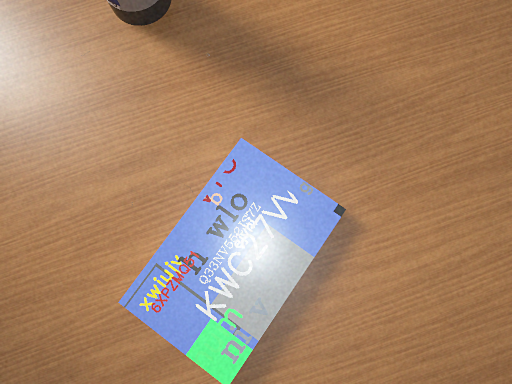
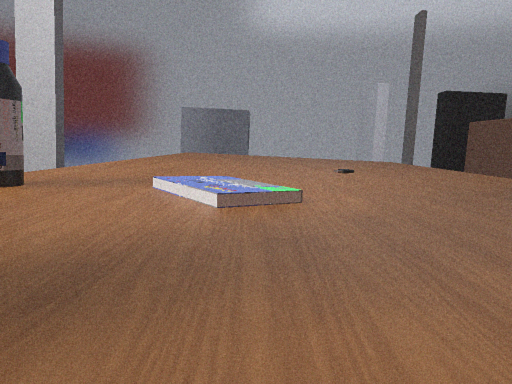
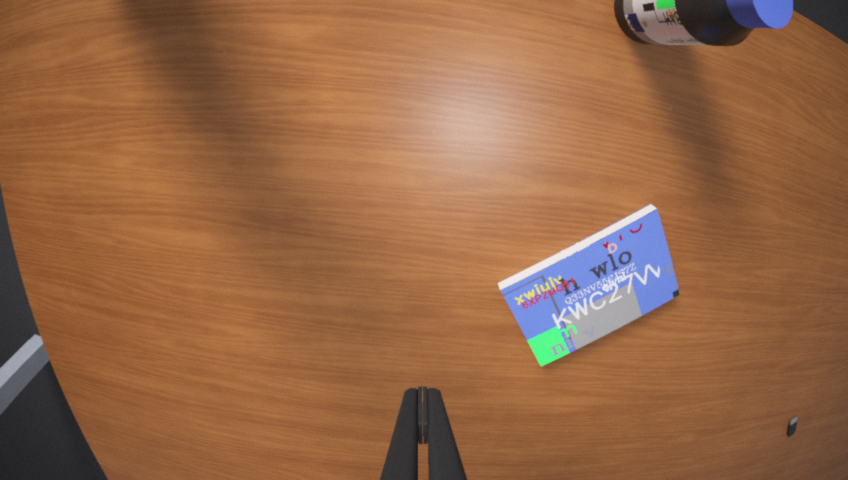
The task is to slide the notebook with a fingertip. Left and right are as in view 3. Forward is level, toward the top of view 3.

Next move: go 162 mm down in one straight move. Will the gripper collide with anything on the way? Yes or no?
No
